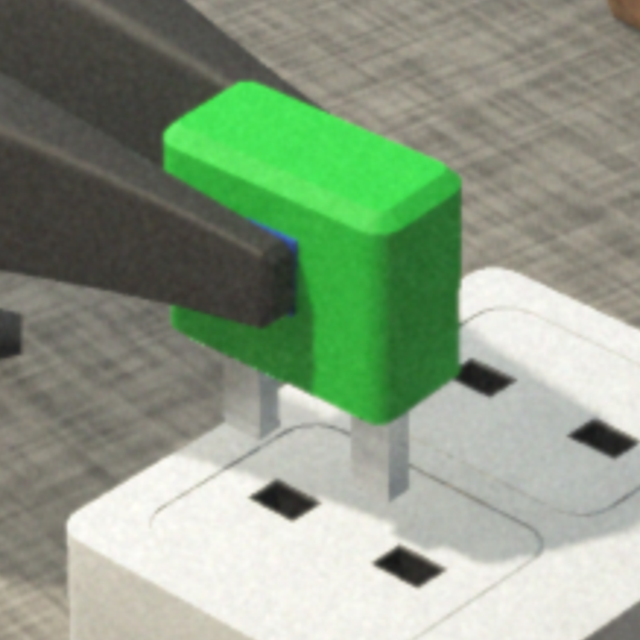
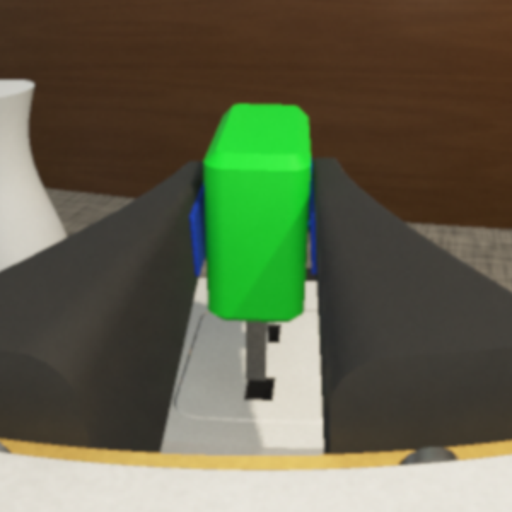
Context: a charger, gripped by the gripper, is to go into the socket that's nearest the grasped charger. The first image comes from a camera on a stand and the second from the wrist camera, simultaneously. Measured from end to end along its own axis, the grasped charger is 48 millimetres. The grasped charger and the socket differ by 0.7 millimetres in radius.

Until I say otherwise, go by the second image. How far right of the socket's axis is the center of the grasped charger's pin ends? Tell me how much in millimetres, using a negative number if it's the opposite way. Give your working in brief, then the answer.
Leading end at [259, 341], socket at [264, 358]
Gap along the axis ≈ 8.9 mm
Pushed straight in, it lands at [260, 374]
Its miss has a component of 4.1 px left
Scale that way ≈ 4.42 px/mm
Offset = 4.1 / 4.42 = 0.9 mm
So: -0.9
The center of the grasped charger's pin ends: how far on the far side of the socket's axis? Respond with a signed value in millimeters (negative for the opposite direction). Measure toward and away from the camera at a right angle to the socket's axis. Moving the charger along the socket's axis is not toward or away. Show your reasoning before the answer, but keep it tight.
The second image: leading end at [259, 341], socket at [264, 358]
The first image: leading end at [315, 458], socket at [346, 532]
Let g be the gap along the axis, d the offset away from the second image's camera, and s the offset to the right in the second image
s ≈ -0.9 mm
In the second image it looks 3.7 mm out along the axis: 0.81 g + 0.59 d = 3.7
In the first image it looks 9.6 mm out along the axis: 0.81 g - 0.34 d - 0.47 s = 9.6
Solving: g = 8.9 mm, d = -5.9 mm
So: -5.9
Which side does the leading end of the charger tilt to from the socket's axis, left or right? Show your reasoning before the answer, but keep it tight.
Leading end at [259, 341]
30 mm back along its center line: [260, 215]
If it were straight, that would be at [256, 215]
The difference has a component of 4.8 px right
At about 5.1 px/mm, that's 4.8 / 5.1 = 0.9 mm
Its tail end leans asin(0.9 / 30) = 2° that way, so its leading end points left
So: left
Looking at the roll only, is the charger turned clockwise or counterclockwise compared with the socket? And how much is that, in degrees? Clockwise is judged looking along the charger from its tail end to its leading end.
counterclockwise, 2 deg
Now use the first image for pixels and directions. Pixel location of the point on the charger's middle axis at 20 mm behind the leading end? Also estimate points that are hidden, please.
[313, 332]
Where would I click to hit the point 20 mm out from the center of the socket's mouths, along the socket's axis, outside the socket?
[348, 406]
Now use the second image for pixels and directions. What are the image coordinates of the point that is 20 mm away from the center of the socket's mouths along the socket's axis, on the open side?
[262, 284]
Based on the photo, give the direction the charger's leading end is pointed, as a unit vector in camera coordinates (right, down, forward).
[-0.02, 0.96, 0.28]
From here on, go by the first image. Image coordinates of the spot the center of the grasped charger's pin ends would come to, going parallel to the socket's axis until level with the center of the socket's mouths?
[314, 514]
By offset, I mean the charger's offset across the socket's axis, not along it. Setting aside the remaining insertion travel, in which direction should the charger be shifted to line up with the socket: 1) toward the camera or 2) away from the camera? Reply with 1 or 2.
1
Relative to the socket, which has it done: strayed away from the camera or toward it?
away
